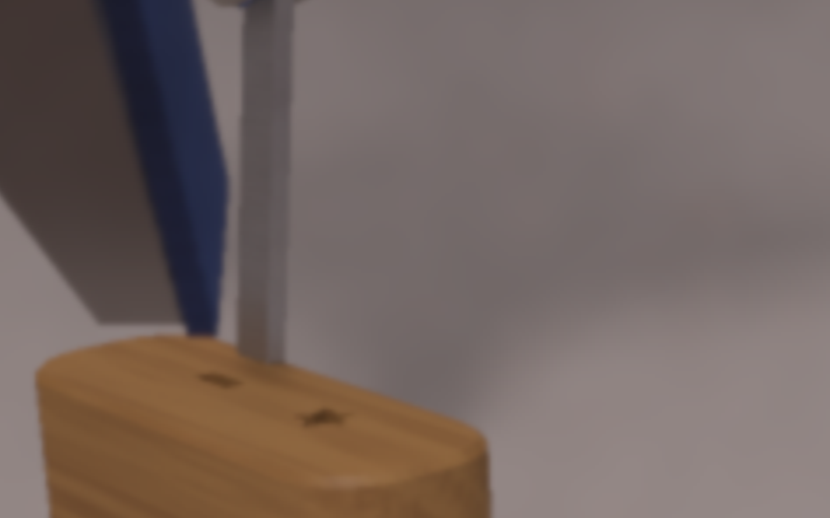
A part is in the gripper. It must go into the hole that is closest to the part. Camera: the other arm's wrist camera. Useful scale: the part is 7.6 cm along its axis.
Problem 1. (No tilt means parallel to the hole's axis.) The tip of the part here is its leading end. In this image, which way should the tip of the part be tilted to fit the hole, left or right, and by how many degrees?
Right, 6 degrees

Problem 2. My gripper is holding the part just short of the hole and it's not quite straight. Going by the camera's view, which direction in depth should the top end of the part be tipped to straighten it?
Toward the camera

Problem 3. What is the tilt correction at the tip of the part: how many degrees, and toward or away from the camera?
4° away from the camera

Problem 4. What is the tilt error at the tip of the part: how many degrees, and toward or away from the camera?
4° toward the camera

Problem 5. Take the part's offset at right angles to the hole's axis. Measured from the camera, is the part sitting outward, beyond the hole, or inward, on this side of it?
Outward

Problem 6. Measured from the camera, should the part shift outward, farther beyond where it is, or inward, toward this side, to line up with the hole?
Inward

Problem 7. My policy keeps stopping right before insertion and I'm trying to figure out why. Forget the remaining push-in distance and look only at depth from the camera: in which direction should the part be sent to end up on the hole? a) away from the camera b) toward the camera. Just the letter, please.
b

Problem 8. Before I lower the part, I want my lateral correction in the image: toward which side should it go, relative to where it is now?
The left.

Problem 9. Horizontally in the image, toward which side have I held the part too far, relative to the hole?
The right.
